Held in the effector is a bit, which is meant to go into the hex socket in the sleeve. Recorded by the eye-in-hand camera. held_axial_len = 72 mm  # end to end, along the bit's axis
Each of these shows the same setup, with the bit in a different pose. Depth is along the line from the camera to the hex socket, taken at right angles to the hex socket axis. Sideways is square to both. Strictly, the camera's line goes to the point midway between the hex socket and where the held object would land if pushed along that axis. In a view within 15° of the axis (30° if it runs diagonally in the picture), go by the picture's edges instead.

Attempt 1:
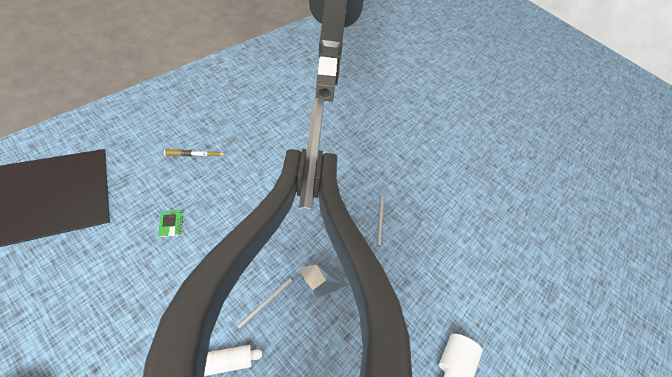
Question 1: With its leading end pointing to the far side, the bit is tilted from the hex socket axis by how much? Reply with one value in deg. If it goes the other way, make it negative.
0

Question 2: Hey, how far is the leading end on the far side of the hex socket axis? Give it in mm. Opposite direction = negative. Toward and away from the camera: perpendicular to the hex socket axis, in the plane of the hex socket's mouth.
6.1

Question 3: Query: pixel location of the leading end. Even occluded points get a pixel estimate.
[318, 101]

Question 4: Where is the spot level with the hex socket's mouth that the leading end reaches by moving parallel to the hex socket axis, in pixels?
[318, 101]

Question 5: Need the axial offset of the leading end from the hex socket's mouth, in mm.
0.1

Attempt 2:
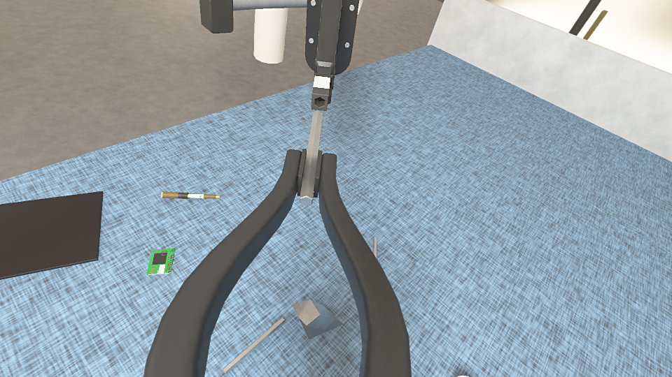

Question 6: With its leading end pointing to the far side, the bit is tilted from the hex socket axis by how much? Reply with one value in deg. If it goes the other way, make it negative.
0

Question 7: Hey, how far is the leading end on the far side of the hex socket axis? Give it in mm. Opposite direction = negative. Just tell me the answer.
0.0

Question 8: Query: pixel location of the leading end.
[317, 114]

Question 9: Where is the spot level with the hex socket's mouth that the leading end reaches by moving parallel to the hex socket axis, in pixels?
[319, 102]

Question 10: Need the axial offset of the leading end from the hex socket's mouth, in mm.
14.7

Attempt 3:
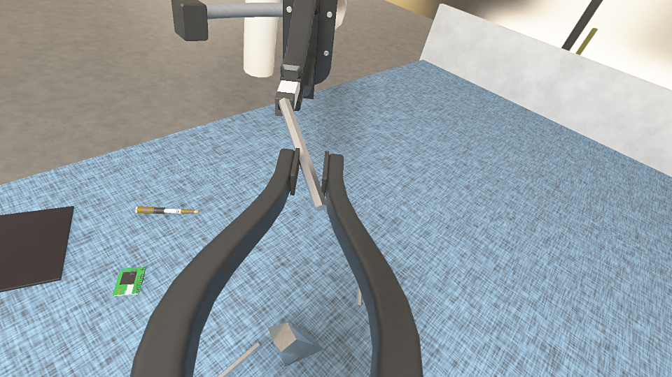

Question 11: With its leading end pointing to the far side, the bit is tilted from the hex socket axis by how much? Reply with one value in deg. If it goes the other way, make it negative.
-9

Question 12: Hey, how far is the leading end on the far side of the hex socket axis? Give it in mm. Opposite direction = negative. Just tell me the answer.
-4.6

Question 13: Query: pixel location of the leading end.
[283, 101]

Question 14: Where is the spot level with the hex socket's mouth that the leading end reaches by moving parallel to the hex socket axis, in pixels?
[284, 100]

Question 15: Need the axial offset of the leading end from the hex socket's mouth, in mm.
1.4

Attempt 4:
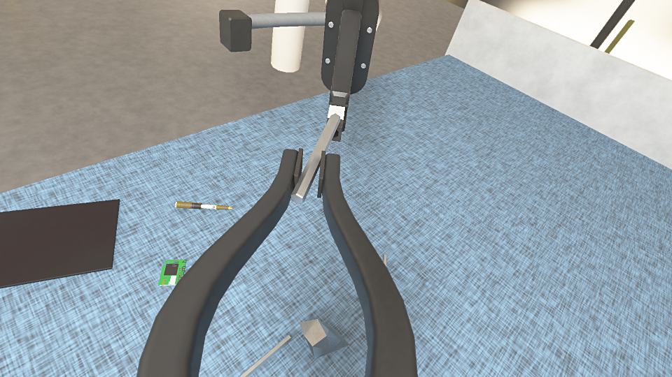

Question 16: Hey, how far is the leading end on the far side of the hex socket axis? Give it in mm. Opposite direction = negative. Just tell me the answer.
-12.9

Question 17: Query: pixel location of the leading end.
[335, 117]

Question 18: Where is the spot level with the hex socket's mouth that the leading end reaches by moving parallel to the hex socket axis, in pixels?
[335, 115]

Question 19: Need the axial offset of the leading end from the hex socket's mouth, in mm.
2.0

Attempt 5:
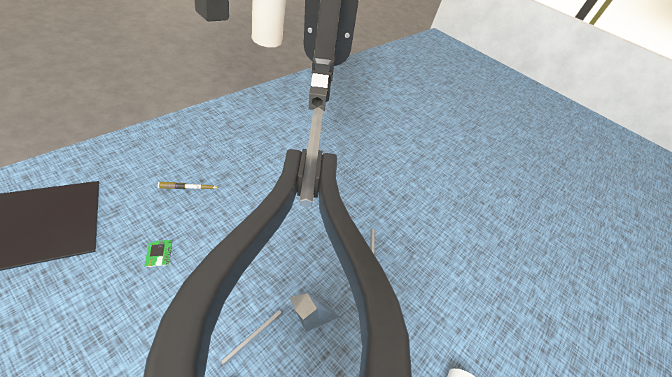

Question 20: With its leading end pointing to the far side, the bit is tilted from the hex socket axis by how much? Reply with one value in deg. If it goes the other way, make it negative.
0

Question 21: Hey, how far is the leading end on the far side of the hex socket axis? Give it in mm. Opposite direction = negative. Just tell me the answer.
0.3

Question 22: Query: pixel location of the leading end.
[318, 111]

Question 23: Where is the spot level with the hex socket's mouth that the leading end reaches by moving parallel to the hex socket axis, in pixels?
[319, 103]

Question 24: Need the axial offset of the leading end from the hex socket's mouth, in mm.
8.9

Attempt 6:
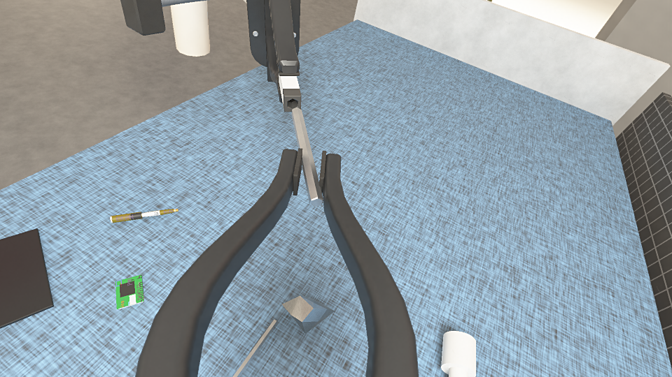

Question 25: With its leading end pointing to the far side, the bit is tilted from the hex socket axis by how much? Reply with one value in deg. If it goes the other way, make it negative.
0

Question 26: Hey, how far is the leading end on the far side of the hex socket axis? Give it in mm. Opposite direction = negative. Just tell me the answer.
-1.2

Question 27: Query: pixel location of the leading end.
[296, 111]

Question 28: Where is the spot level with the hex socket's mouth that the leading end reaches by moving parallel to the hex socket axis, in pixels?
[294, 102]

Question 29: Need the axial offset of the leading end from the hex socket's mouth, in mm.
10.3

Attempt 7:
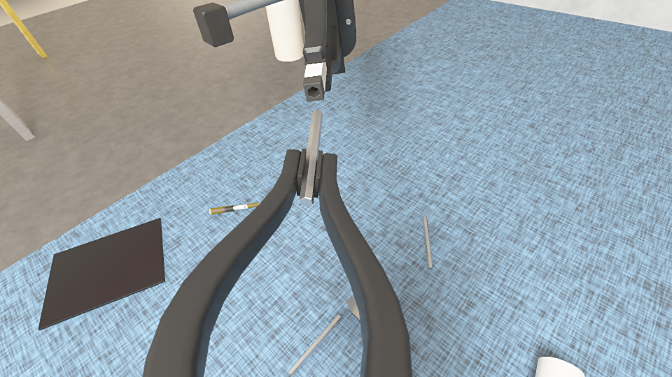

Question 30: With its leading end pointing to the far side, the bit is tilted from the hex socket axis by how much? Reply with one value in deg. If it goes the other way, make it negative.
2

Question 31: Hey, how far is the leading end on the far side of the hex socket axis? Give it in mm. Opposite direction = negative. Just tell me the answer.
10.5

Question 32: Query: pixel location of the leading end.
[317, 113]

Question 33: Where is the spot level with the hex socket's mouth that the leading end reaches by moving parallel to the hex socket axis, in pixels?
[318, 109]

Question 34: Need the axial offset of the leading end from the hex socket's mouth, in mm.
5.1

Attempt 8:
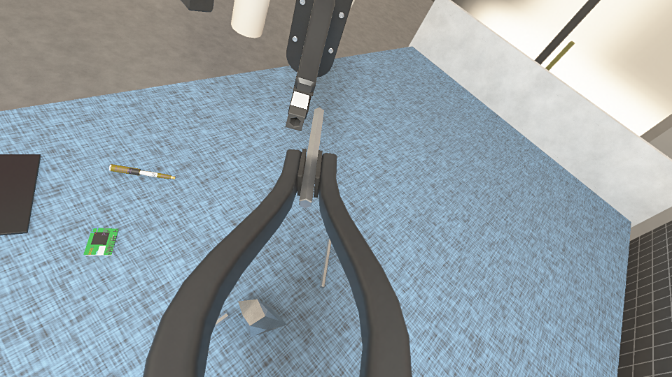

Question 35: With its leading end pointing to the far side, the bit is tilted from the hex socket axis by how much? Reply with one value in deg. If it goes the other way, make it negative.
0

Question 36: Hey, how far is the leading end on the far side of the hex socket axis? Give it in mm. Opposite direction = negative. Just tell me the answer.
-12.1

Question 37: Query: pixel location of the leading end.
[319, 111]

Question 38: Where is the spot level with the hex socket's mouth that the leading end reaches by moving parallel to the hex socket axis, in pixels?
[319, 110]

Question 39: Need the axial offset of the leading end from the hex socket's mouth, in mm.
1.0
